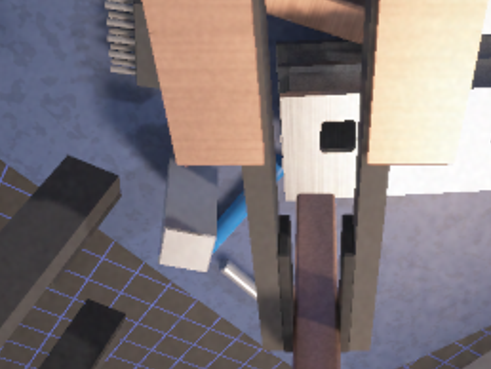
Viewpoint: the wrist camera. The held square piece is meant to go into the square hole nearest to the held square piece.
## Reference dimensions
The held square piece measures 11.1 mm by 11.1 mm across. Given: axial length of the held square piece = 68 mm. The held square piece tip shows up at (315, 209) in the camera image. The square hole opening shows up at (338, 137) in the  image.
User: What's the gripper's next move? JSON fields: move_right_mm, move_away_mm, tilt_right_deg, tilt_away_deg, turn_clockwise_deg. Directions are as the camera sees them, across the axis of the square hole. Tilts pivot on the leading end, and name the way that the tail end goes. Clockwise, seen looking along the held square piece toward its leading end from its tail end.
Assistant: {"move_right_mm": 10.0, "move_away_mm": 2.8, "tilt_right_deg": 4, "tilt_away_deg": 1, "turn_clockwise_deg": 0}
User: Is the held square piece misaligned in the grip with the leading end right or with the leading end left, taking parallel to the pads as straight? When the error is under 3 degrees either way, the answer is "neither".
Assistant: neither
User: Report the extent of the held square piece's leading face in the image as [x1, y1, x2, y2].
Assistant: [296, 193, 335, 223]
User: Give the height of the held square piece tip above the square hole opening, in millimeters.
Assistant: 37
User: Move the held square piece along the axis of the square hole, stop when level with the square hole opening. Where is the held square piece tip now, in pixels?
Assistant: (307, 134)
